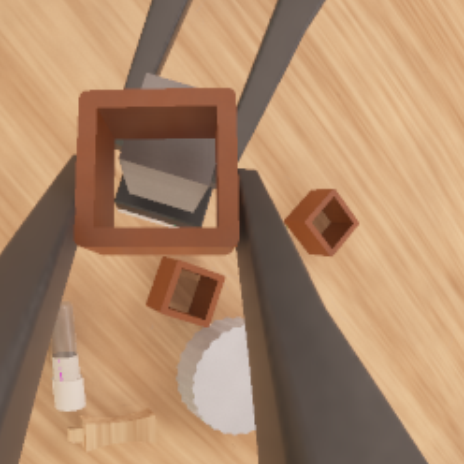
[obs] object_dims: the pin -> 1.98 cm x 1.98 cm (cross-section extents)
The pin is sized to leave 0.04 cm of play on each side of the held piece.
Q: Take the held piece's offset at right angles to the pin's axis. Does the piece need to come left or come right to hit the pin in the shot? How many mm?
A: Right, 2.6 mm
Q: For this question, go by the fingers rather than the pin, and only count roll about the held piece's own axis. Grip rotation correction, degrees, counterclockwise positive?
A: -5°
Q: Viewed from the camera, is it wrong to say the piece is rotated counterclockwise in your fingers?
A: No
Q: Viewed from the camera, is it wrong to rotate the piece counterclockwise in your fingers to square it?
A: Yes
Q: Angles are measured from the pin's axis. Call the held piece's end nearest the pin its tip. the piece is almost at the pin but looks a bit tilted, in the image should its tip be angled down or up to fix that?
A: its tip should be angled up.
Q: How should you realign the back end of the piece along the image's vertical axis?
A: Tilt it down
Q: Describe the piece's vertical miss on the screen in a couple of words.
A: Too far down
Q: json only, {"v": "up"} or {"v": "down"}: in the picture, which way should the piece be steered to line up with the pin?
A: {"v": "up"}
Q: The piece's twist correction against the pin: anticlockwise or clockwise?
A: The twist correction is clockwise.
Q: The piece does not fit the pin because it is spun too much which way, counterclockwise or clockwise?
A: counterclockwise
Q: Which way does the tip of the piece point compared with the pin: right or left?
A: Right
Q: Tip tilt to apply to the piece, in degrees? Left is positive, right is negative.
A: +5°
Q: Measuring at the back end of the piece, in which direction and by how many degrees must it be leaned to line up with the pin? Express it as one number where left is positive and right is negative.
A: -5°
